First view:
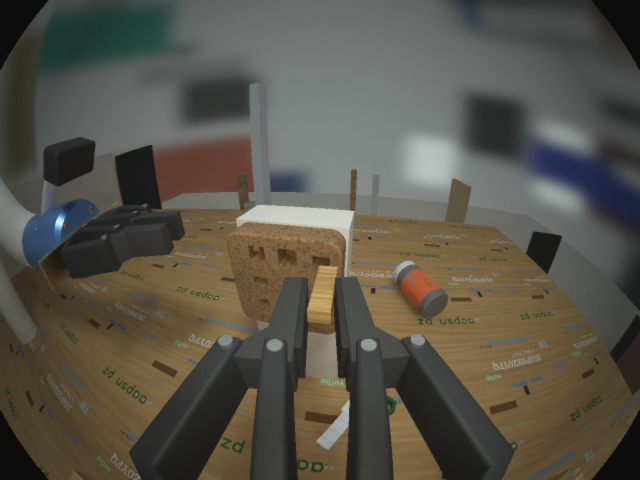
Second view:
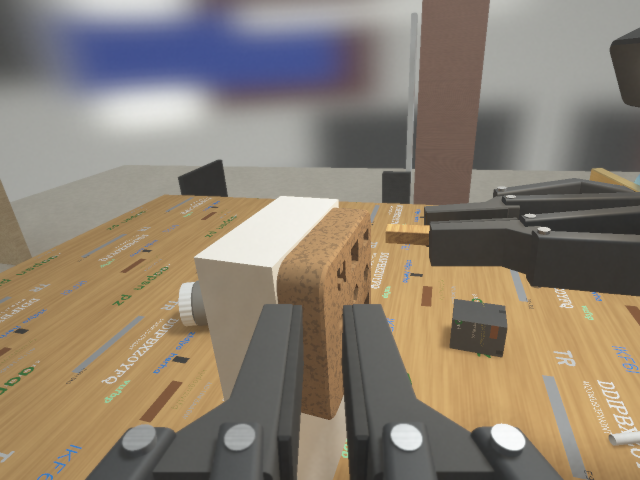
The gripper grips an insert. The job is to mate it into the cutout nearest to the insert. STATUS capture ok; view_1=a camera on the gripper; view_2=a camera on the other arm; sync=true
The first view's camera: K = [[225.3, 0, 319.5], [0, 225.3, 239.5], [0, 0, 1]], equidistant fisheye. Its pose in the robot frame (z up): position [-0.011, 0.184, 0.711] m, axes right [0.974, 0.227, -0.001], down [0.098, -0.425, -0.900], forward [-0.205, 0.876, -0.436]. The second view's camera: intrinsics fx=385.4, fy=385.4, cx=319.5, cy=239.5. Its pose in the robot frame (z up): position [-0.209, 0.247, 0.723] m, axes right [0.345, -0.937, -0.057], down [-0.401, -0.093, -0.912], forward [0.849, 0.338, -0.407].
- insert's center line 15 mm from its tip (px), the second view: [417, 234]
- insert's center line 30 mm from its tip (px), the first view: [320, 310]
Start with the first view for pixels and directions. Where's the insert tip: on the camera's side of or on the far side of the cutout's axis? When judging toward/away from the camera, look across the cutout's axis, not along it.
camera's side
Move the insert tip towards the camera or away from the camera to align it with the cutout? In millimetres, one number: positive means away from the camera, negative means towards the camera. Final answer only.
3
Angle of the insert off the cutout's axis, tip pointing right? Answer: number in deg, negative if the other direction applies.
-5
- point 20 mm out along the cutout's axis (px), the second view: [405, 241]
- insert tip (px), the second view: [386, 233]
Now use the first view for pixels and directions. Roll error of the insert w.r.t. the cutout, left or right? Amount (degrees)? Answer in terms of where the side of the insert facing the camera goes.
left, 1°
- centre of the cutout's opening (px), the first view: [320, 262]
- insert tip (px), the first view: [328, 271]
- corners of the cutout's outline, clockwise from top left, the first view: [312, 256], [329, 258], [329, 268], [312, 266]
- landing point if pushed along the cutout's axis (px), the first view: [331, 262]
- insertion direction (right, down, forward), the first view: [0.23, -0.42, 0.88]
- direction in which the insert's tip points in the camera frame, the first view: [0.14, -0.43, 0.89]
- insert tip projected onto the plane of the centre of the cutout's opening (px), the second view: [368, 231]
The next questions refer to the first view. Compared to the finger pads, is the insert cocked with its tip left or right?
right
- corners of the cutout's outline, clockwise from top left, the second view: [368, 227], [368, 240], [363, 248], [363, 235]
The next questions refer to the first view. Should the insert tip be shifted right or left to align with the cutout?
left
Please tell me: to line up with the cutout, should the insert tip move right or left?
left
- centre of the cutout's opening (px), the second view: [365, 237]
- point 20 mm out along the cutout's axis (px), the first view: [311, 282]
